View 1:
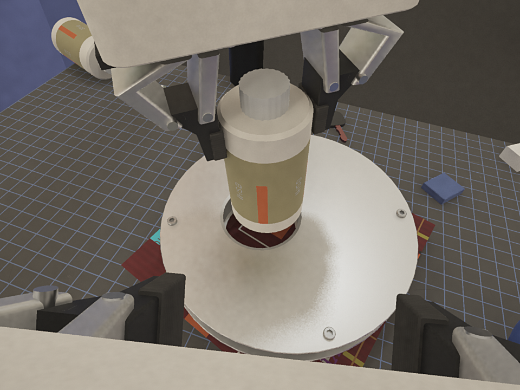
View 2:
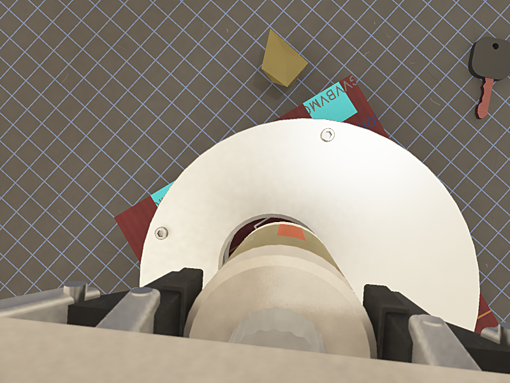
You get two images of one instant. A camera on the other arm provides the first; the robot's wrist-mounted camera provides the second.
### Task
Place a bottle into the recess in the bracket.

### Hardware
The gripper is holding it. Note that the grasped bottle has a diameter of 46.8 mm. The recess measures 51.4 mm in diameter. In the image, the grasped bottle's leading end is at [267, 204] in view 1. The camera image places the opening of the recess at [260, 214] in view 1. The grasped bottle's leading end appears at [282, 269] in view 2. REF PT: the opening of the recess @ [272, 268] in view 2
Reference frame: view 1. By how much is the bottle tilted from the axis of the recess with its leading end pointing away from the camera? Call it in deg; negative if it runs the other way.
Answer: -1
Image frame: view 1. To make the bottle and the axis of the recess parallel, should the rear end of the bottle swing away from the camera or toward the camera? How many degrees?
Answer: 1° toward
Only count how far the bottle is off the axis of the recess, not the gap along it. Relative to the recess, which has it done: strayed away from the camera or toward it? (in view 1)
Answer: away
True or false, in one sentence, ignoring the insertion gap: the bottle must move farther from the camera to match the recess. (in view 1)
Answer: False, it must not move farther from the camera.
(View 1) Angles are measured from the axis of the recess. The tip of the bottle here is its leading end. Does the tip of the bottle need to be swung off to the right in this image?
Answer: No.
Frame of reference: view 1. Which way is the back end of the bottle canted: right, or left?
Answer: It's canted left.
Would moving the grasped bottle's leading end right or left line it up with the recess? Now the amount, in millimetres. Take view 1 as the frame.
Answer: 4 mm left
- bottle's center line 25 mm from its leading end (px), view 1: [266, 180]
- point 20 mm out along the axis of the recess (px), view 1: [260, 196]
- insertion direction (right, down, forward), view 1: [0.00, 0.60, 0.80]
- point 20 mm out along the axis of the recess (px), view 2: [271, 280]
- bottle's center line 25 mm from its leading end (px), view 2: [281, 285]
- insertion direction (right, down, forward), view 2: [0.08, -0.03, 1.00]
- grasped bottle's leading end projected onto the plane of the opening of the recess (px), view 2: [282, 266]
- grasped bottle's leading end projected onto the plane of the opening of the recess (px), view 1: [266, 210]
